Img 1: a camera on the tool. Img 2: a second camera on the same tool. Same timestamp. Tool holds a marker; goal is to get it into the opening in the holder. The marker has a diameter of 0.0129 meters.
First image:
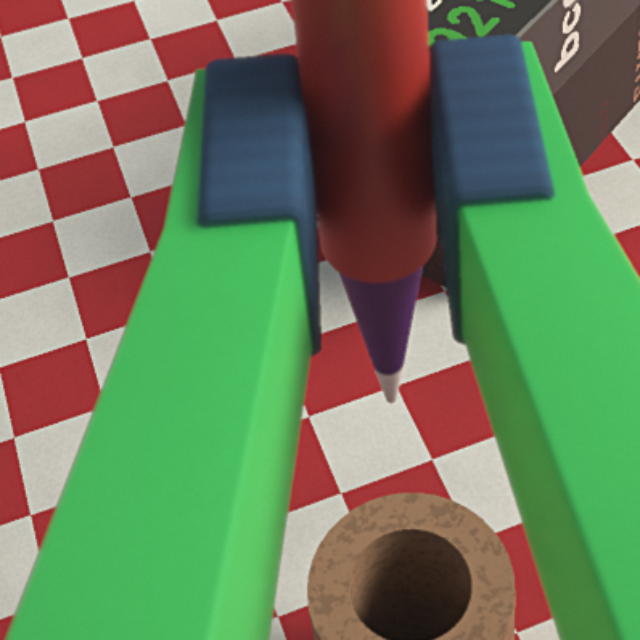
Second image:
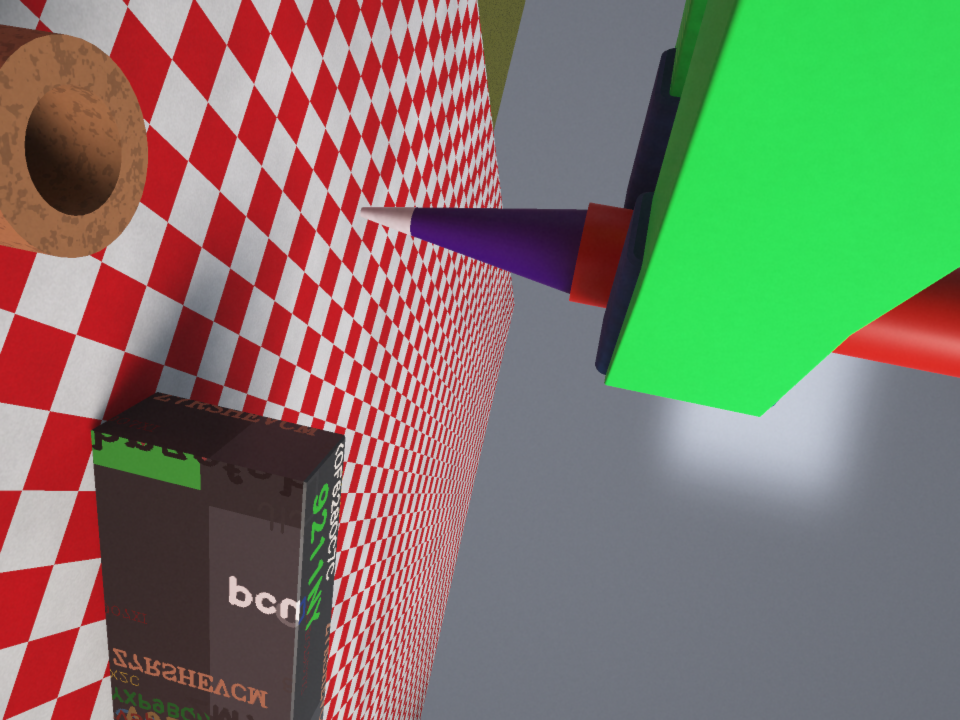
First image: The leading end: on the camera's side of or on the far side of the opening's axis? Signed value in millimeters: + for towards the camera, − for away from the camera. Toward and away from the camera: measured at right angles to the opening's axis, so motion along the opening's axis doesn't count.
-2.2

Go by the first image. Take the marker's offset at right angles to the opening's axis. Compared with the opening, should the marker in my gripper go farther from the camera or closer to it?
It should go closer to the camera.

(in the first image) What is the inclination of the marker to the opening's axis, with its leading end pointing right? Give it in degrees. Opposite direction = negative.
0
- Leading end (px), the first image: (391, 399)
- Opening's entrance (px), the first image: (410, 584)
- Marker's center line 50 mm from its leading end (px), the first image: (367, 104)
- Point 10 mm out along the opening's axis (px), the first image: (407, 548)
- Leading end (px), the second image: (361, 211)
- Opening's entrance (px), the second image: (77, 152)
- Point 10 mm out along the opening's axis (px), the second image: (141, 164)
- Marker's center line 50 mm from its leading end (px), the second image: (737, 281)
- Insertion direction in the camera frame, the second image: [-0.97, -0.20, 0.13]
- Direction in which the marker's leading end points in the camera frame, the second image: [-0.97, -0.21, 0.13]
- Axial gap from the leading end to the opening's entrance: 41.7 mm
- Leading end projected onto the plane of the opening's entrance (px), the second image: (87, 161)
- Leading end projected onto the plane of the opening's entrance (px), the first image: (406, 570)

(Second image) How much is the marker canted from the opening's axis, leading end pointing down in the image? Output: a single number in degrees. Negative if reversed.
0
